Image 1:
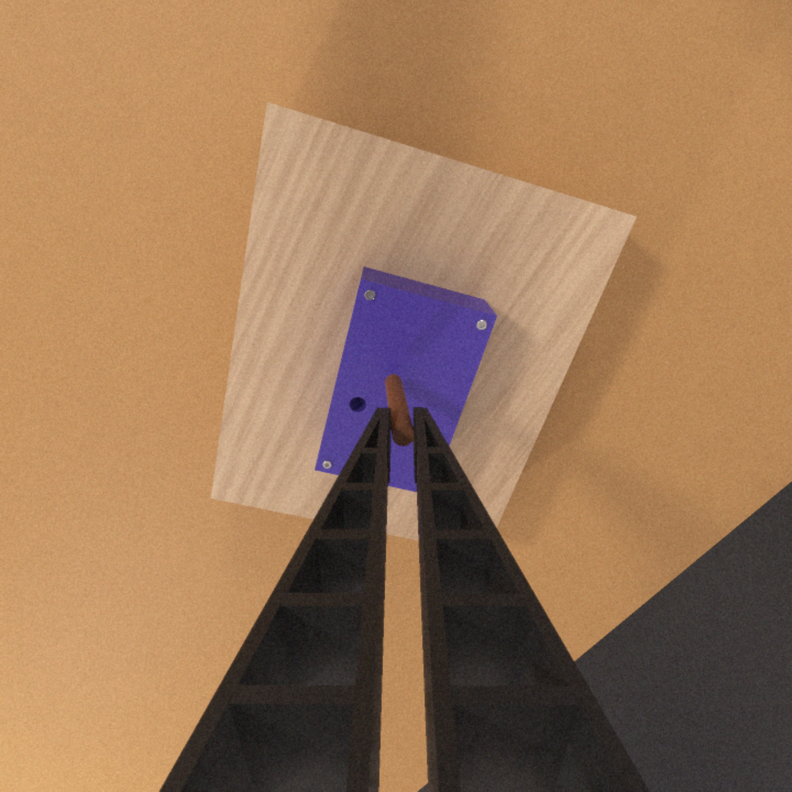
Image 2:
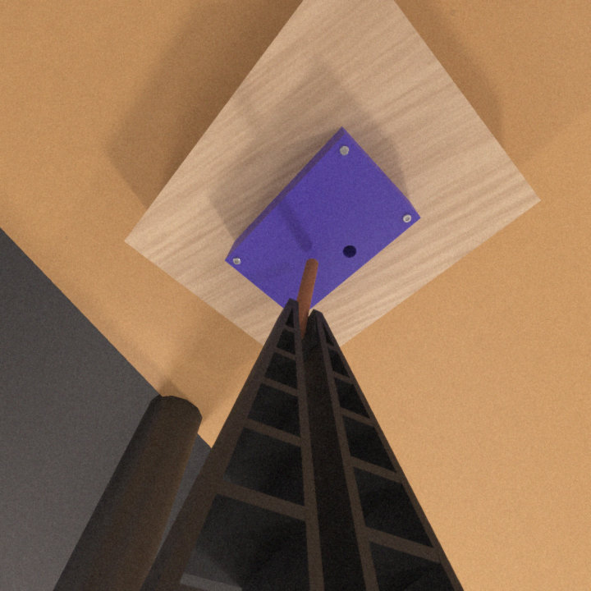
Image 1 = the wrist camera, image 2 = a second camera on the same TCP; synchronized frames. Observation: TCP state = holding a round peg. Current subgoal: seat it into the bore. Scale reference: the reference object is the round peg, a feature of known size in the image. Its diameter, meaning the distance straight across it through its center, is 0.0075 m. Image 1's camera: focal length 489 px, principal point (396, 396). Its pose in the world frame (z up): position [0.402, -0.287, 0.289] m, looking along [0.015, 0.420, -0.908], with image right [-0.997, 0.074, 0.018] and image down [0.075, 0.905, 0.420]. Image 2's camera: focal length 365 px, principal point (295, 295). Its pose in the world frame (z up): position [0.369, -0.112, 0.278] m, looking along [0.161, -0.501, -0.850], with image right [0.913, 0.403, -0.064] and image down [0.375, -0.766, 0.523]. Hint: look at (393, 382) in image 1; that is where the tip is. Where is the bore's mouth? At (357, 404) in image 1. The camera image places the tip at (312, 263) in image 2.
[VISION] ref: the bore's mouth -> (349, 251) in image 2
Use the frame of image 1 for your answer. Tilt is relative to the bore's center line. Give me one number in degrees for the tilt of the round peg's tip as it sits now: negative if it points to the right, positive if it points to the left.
+2°

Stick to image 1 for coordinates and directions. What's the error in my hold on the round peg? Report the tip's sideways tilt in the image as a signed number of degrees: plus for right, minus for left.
-2°

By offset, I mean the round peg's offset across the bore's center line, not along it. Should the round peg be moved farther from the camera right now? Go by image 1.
Yes

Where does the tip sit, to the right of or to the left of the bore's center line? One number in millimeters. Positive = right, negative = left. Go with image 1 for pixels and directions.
+16

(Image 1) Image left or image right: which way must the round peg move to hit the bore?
Image left

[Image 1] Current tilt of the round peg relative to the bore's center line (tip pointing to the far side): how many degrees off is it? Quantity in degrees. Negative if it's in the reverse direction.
+6

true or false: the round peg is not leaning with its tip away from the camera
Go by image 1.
false

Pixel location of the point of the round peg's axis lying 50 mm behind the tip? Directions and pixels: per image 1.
(401, 423)

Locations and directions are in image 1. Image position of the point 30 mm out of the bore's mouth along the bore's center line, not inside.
(353, 435)

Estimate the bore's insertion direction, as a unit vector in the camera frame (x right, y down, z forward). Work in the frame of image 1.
[-0.02, -0.42, 0.91]

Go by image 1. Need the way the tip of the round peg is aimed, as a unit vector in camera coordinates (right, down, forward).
[-0.06, -0.32, 0.95]

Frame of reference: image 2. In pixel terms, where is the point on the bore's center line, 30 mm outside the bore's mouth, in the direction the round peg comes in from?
(353, 275)

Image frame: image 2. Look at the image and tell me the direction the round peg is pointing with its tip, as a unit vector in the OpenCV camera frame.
[0.15, -0.58, 0.80]

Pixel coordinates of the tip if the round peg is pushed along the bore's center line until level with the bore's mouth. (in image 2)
(312, 258)

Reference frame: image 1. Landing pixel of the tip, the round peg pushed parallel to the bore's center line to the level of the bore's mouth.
(393, 375)

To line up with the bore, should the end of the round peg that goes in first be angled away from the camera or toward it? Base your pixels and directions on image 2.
away

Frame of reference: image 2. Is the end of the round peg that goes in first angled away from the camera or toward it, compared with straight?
toward
